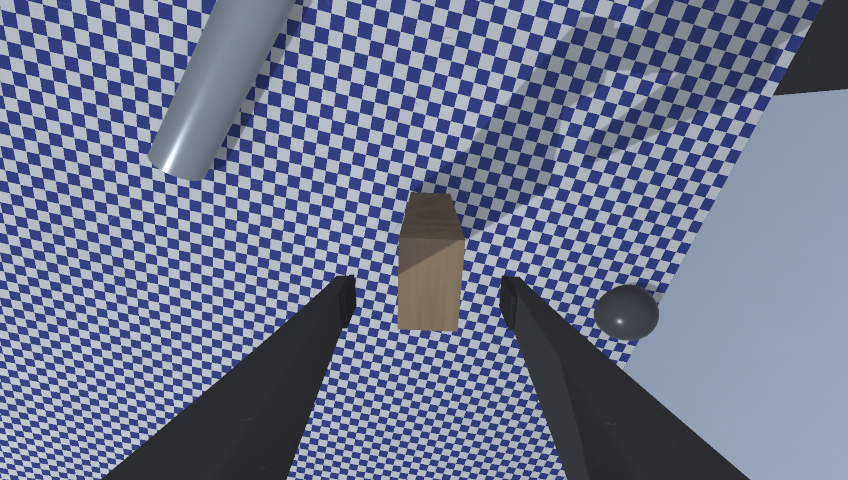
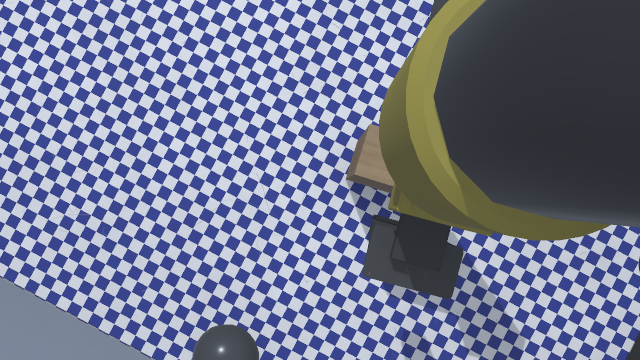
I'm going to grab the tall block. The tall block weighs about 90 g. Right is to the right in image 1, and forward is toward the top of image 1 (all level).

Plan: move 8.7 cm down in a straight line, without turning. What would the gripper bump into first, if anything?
Nothing
